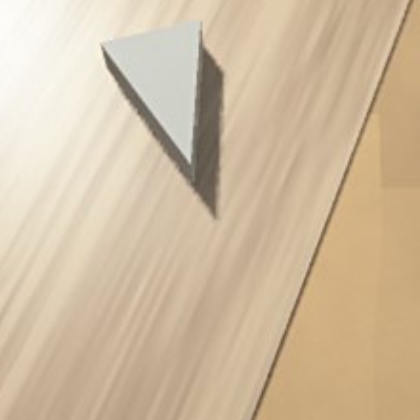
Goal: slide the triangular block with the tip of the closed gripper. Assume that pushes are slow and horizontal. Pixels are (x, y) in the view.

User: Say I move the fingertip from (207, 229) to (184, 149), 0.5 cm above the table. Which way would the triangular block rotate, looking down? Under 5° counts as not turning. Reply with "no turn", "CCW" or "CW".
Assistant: no turn
